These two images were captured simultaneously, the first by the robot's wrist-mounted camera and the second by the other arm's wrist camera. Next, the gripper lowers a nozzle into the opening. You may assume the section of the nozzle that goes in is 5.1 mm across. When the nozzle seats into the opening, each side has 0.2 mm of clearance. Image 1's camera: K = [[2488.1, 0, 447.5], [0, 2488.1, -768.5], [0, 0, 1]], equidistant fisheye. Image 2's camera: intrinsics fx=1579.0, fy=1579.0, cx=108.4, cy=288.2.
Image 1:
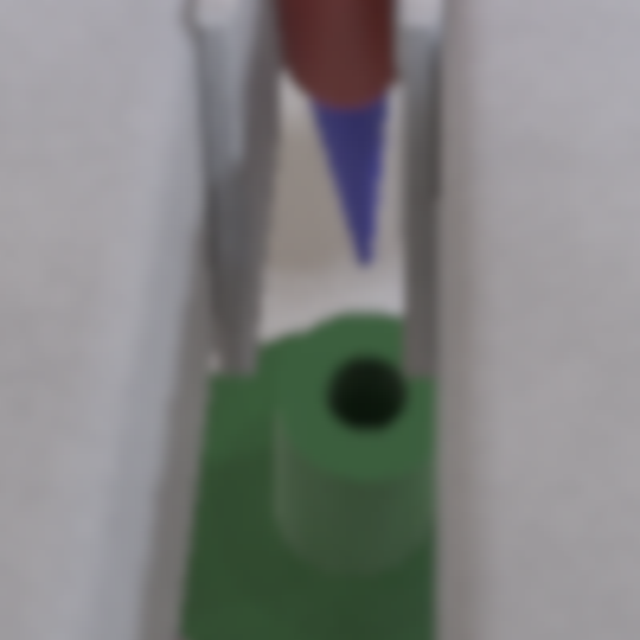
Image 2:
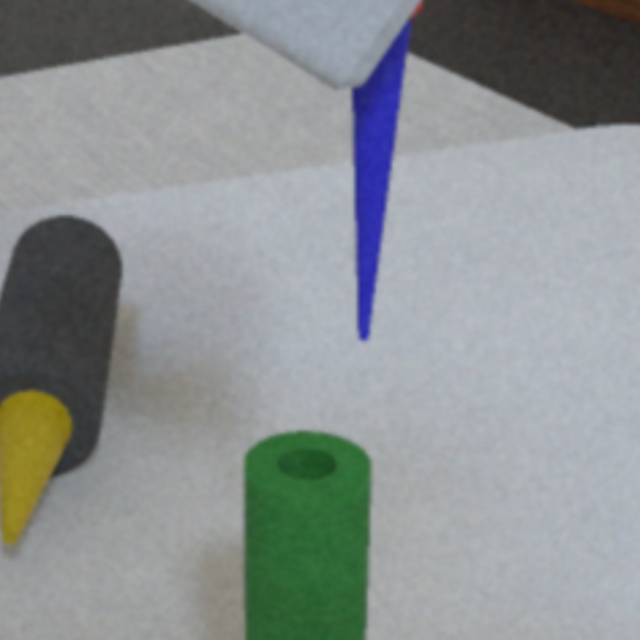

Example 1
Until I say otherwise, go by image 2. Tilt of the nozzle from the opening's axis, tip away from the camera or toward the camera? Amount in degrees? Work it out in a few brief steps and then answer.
If it were straight, the nozzle would be seen about 62° from end-on
It's seen about 66° from end-on
Its rear end leans 66 - 62 = 4° away from the camera, so its tip points toward the camera
=> 4° toward
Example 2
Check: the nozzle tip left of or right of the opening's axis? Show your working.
Tip at (363, 338), opening at (307, 463)
Gap along the axis ≈ 13.1 mm
Pushed straight in, it lands at (359, 462)
Its miss has a component of 52.4 px right
Scale that way ≈ 10.75 px/mm
Offset = 52.4 / 10.75 = 4.9 mm
=> Right
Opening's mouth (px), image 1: (366, 393)
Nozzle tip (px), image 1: (365, 260)
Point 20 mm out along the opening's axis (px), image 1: (377, 298)
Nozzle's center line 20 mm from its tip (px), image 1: (352, 131)
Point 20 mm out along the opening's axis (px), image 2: (309, 271)
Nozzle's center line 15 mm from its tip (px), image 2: (371, 181)
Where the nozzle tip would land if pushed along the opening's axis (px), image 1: (358, 325)
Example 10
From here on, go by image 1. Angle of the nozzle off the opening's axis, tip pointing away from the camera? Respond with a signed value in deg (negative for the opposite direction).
-1
